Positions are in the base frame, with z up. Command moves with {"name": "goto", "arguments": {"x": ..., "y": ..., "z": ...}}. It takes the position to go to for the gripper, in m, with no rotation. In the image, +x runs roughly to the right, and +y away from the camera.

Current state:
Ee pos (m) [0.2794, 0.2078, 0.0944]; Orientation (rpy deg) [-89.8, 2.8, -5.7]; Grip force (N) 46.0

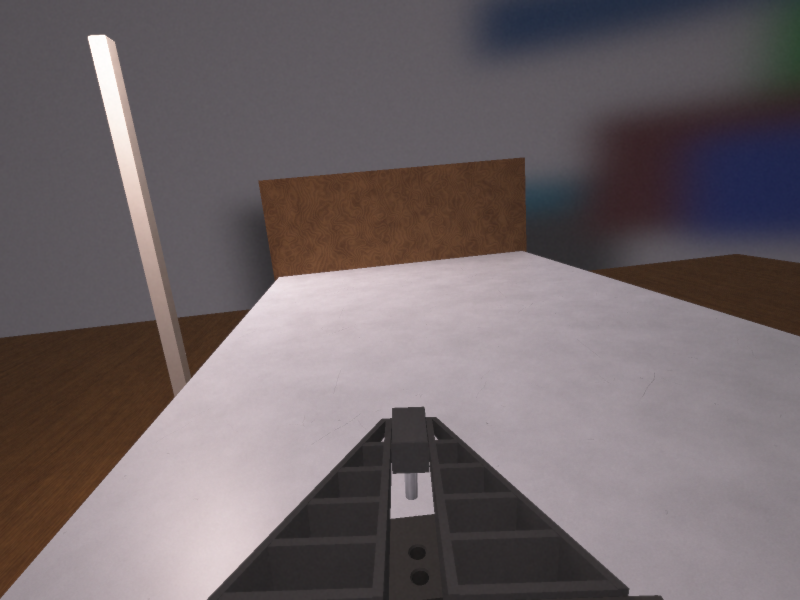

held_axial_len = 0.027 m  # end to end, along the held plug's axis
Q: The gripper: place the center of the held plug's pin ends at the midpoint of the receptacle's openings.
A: {"name": "goto", "arguments": {"x": 0.2794, "y": 0.2064, "z": 0.0585}}
